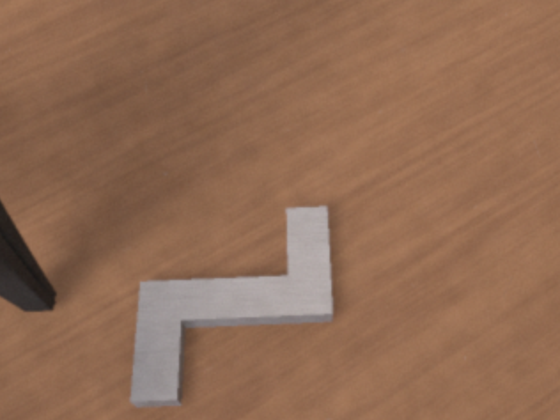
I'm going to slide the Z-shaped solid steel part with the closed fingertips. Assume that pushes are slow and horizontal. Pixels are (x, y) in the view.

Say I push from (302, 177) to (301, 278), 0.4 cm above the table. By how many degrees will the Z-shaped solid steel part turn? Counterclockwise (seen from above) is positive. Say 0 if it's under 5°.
-19
